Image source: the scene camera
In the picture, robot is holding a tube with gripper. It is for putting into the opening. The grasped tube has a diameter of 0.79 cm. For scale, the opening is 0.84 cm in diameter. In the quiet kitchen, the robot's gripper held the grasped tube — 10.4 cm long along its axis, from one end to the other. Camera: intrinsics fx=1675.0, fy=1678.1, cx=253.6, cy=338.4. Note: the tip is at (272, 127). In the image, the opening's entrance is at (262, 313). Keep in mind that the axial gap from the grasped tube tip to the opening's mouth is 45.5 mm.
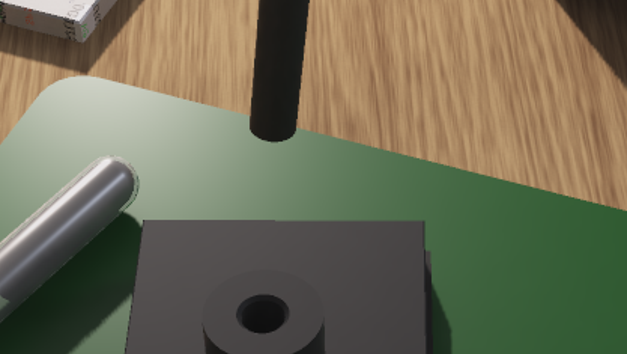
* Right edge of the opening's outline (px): (285, 312)
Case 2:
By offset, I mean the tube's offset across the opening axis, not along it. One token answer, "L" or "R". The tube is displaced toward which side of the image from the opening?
R
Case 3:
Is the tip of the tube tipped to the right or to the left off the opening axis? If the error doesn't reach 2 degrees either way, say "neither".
Left
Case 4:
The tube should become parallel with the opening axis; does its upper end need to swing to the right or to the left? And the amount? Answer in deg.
7 degrees left
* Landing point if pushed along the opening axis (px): (283, 311)
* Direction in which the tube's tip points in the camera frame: [-0.06, 0.69, 0.72]
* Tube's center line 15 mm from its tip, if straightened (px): (268, 55)
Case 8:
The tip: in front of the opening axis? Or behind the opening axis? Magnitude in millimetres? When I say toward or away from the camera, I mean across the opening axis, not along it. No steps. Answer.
0.3 mm behind
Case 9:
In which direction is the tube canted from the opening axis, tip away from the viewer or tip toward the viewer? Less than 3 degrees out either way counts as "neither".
neither
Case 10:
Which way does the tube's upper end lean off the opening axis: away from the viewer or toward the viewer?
Away
